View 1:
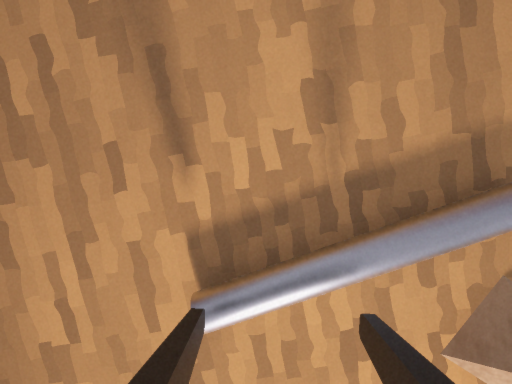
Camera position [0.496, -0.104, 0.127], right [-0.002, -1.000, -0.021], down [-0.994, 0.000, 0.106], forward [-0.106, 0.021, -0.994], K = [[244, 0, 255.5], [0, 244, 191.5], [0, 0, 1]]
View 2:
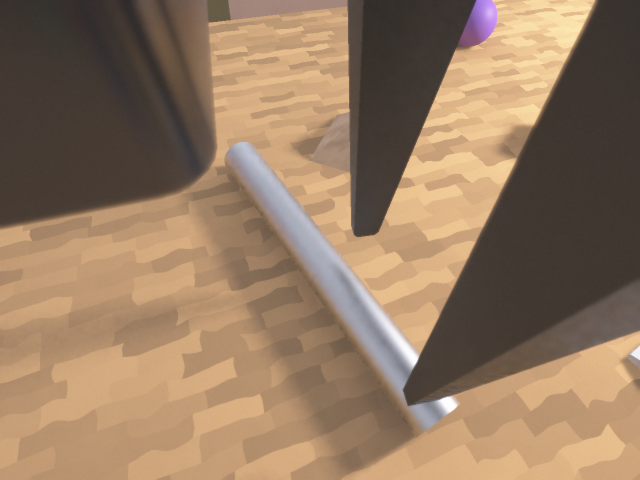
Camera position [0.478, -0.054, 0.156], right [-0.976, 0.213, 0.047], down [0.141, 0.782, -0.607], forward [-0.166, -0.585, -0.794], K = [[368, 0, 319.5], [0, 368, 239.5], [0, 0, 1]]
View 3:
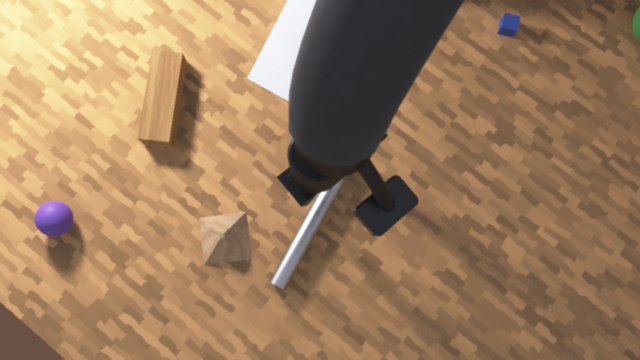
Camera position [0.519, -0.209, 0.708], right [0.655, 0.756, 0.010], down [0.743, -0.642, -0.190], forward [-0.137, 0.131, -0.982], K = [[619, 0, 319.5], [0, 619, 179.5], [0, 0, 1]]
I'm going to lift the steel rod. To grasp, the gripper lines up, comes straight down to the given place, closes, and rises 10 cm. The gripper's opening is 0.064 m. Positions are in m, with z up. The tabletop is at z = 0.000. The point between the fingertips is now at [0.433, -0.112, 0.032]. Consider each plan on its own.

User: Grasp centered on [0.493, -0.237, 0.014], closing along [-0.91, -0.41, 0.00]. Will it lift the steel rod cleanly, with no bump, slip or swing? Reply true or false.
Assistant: false

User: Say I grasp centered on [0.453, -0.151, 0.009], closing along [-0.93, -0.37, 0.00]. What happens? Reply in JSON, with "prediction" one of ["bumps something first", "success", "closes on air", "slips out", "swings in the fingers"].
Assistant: {"prediction": "success"}

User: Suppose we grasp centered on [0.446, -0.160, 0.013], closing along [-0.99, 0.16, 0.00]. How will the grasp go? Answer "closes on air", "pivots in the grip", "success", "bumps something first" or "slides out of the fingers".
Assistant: slides out of the fingers

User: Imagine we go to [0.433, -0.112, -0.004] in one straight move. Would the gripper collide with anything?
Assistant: Yes

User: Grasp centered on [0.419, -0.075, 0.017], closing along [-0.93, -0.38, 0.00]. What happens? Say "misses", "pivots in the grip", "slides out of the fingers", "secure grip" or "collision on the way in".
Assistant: slides out of the fingers

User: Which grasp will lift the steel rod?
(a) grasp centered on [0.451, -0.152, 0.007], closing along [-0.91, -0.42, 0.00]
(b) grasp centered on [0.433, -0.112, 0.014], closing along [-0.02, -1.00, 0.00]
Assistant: (a)
